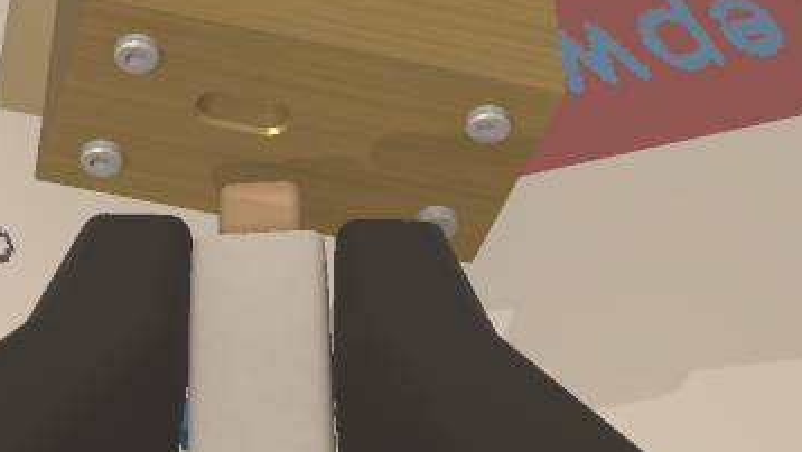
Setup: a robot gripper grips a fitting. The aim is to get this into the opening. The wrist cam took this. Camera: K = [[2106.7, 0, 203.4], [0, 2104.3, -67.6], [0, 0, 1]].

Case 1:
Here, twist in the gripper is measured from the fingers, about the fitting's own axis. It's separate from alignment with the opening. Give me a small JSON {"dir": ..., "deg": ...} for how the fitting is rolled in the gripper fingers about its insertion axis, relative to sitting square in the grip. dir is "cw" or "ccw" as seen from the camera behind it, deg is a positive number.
{"dir": "ccw", "deg": 5}
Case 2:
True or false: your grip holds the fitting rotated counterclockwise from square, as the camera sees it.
True
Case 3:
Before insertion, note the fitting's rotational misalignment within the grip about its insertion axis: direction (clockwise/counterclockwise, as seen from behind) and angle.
Counterclockwise, 5°
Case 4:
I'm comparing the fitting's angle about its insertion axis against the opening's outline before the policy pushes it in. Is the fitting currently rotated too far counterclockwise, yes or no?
Yes.
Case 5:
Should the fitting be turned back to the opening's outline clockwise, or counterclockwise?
clockwise
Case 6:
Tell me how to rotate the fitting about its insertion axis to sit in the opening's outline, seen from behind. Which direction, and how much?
Clockwise, 19 degrees
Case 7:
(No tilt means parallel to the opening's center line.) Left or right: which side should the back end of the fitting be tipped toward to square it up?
Left
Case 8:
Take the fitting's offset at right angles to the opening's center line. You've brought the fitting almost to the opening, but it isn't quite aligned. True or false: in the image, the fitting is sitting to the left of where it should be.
False
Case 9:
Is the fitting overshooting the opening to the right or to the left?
right
